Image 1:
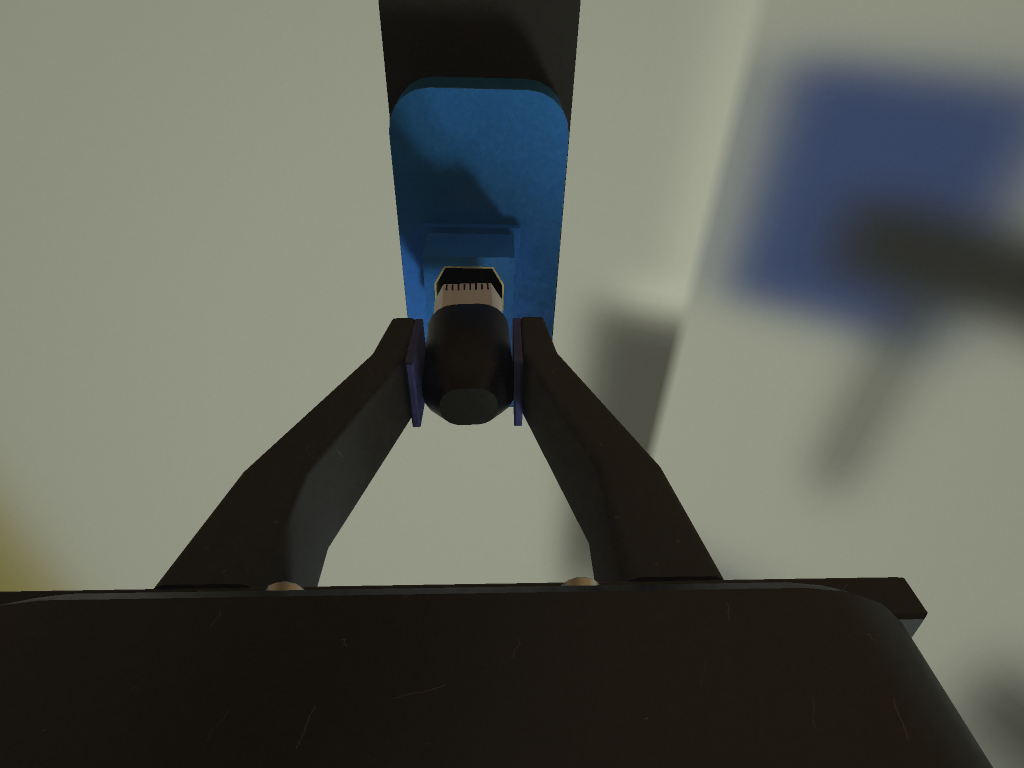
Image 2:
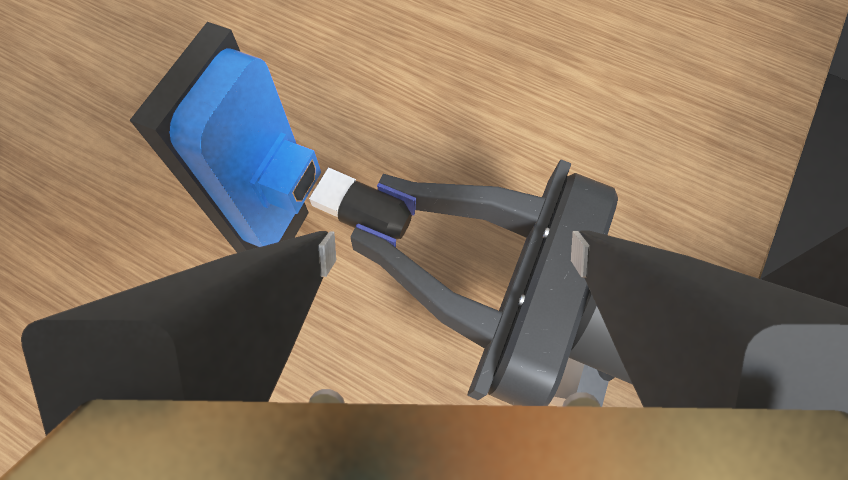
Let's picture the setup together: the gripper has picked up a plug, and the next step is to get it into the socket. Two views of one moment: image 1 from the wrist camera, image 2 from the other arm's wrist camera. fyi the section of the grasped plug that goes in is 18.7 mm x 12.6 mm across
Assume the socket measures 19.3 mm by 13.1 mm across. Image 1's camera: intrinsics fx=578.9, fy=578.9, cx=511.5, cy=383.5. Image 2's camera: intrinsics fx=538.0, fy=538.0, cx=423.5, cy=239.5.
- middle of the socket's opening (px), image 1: [469, 288]
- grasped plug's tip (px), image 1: [468, 303]
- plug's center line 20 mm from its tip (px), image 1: [468, 341]
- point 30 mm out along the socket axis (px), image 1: [464, 346]
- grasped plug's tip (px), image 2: [320, 189]
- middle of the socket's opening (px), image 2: [305, 182]
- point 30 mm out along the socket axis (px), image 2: [360, 203]
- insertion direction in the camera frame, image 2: [-0.92, -0.35, 0.16]
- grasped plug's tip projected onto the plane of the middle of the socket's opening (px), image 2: [305, 183]
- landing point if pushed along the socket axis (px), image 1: [469, 288]
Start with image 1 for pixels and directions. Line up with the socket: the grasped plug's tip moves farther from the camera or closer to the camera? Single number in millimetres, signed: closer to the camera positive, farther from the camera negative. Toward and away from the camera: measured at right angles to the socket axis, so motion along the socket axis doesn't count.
0.0
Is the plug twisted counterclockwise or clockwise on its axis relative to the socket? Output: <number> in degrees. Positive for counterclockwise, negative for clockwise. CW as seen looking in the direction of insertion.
2
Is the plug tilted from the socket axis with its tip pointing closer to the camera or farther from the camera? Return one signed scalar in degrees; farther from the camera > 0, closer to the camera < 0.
1
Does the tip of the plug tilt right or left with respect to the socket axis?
left
